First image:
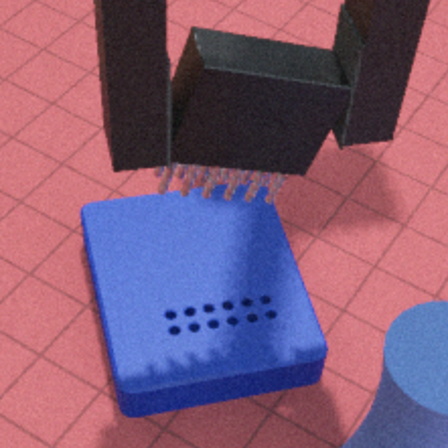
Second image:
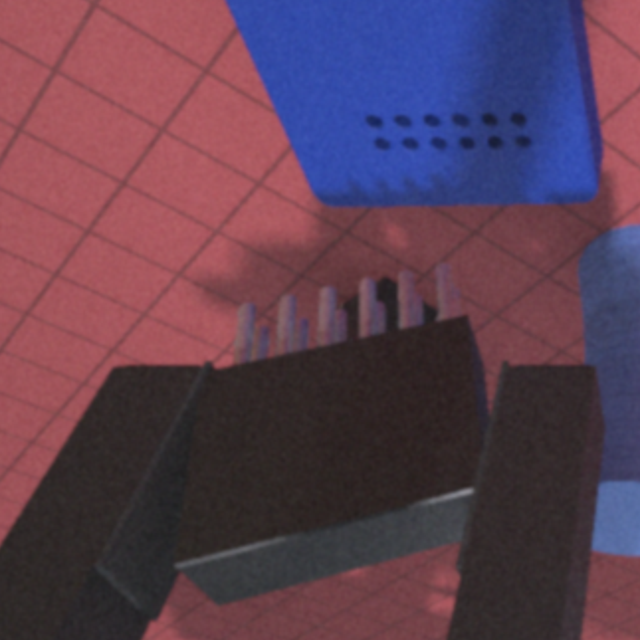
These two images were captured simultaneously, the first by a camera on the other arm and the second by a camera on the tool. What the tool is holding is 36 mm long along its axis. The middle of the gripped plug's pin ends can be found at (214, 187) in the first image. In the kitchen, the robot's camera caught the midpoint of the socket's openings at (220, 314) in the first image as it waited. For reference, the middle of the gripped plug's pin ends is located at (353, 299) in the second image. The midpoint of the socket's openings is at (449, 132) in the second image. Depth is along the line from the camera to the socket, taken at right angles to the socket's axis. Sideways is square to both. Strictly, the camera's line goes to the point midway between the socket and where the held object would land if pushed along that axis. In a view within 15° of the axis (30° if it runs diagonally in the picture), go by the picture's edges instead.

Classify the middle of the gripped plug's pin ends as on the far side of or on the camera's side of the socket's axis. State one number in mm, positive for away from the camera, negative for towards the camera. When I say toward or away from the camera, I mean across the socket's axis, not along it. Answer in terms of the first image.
3
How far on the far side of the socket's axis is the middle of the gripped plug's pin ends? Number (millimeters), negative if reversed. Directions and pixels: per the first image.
3
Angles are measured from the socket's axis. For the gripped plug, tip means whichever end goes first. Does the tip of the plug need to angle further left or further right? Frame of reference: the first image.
Further right
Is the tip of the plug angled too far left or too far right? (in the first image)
Too far left
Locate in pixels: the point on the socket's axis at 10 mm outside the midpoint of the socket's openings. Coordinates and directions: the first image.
(222, 290)
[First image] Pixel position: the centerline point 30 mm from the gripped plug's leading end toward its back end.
(263, 81)
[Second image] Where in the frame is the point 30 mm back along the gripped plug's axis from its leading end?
(350, 498)
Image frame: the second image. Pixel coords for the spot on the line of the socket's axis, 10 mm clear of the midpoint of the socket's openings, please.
(435, 169)
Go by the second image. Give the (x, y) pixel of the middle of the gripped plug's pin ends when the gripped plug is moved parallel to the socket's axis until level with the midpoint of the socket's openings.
(429, 115)
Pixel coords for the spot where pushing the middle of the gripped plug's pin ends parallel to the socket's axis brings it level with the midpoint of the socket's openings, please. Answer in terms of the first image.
(207, 303)
